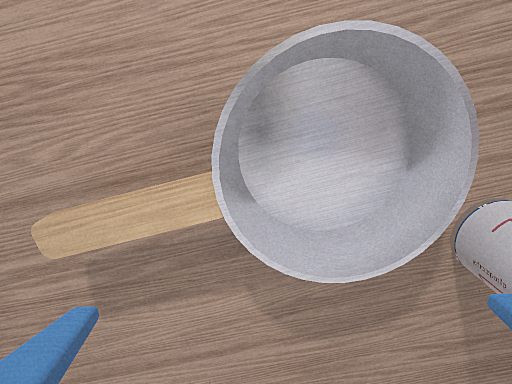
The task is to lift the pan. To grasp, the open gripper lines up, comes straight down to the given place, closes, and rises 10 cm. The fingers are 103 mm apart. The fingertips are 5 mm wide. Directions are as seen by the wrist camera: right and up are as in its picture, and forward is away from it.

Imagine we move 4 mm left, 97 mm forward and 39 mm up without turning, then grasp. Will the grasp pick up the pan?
No.

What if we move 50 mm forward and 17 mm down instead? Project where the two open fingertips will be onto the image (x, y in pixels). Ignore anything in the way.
(157, 307) and (402, 299)

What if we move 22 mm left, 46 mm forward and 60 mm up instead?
(98, 120) and (352, 114)

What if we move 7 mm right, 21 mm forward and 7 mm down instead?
(150, 308) and (462, 298)

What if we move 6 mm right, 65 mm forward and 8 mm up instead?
(180, 241) and (400, 235)
